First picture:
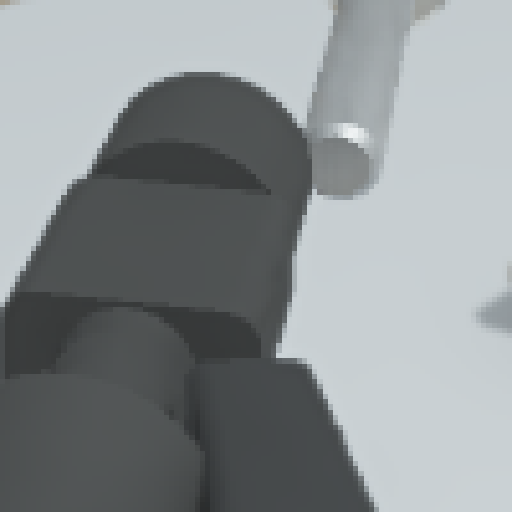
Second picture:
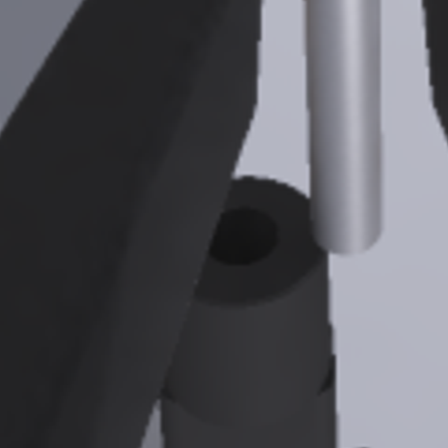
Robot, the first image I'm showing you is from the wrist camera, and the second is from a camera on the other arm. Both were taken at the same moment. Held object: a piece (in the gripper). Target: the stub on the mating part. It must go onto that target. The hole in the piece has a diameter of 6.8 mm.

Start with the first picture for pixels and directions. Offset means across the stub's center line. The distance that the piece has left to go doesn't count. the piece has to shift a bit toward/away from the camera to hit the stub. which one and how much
toward, 2.8 mm
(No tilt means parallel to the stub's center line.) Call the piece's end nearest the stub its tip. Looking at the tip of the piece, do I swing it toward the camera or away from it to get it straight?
Toward
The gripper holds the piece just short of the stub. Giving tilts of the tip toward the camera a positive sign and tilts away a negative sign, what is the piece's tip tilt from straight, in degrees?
-4.2°
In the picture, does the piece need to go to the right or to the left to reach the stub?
It needs to go to the right.
